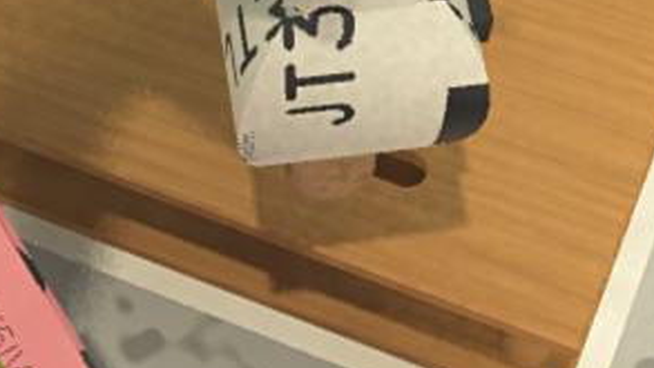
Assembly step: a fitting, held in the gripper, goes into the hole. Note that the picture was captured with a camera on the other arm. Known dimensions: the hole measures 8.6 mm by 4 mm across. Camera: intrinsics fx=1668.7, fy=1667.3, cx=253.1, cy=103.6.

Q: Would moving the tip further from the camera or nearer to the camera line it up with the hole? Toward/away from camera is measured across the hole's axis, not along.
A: Further
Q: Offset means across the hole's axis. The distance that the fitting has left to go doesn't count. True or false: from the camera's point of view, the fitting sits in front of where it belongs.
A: True
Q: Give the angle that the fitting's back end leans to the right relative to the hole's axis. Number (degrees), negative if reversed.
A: 4
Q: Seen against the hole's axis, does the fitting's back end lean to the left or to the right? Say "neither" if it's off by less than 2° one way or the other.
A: Right
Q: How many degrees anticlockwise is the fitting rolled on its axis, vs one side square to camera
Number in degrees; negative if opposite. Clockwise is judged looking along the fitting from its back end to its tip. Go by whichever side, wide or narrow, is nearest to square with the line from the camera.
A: 15
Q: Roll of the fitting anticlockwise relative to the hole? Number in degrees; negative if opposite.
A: 32
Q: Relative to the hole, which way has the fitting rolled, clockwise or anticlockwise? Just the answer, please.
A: Anticlockwise
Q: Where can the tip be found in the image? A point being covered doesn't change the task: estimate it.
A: (327,190)
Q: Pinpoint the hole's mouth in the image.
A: (384,161)
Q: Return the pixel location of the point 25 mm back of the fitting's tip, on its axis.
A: (342,47)
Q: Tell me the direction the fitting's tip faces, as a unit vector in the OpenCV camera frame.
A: [-0.01, 0.50, 0.87]
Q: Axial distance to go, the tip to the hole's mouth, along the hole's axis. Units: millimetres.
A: 6 mm
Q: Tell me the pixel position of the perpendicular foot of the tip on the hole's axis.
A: (385,133)
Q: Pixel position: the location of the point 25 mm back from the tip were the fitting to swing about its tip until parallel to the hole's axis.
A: (322,48)
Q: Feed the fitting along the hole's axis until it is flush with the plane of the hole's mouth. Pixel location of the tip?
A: (328,216)
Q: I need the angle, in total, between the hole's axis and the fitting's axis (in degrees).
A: 4°
